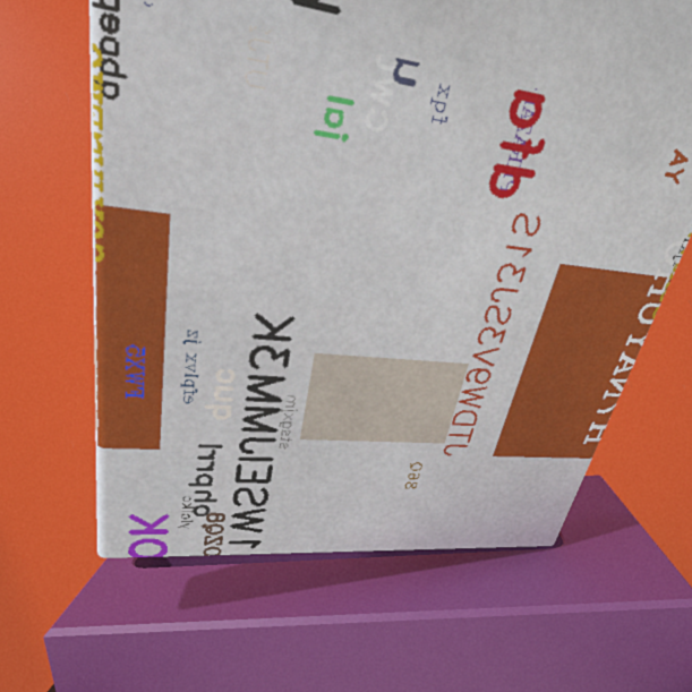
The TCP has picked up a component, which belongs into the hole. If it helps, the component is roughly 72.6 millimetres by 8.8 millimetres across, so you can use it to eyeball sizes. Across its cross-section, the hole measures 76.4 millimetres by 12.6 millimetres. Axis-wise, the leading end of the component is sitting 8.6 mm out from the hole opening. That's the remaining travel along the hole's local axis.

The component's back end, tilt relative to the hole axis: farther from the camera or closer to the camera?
Closer
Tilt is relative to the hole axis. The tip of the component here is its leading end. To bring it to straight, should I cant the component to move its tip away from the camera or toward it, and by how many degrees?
Tip toward the camera, 15°
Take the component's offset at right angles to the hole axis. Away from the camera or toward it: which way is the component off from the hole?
toward
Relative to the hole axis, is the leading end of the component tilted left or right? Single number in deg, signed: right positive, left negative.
-13
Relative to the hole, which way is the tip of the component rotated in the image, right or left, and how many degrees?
Left, 13 degrees
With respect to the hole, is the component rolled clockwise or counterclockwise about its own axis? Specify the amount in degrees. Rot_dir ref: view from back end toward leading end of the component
16 degrees counterclockwise
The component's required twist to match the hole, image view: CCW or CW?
CW
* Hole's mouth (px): (348, 540)
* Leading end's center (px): (346, 532)
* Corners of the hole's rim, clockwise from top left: (152, 534), (549, 515), (567, 547), (128, 568)
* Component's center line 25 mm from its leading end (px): (377, 398)
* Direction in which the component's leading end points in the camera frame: [-0.20, 0.84, 0.50]
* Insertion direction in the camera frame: [0.06, 0.96, 0.28]
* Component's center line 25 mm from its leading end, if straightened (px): (334, 380)
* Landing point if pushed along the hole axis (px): (350, 580)
